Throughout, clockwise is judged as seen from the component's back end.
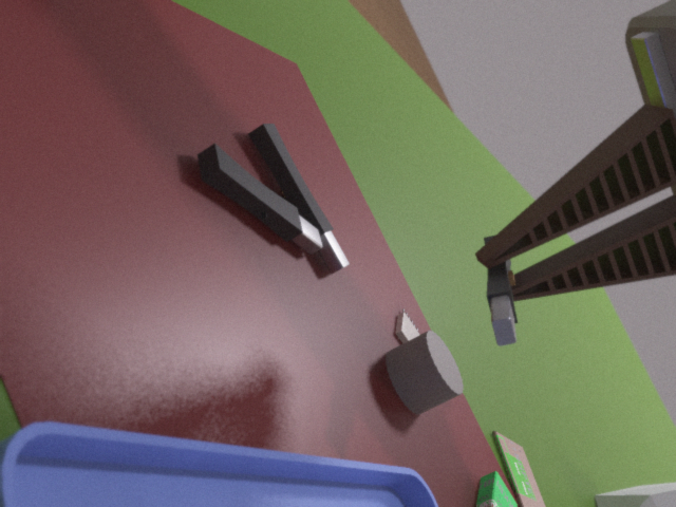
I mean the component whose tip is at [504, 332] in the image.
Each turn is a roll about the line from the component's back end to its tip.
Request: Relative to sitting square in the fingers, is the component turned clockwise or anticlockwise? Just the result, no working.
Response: anticlockwise

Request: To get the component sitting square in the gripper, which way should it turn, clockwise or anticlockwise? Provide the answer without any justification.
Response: clockwise
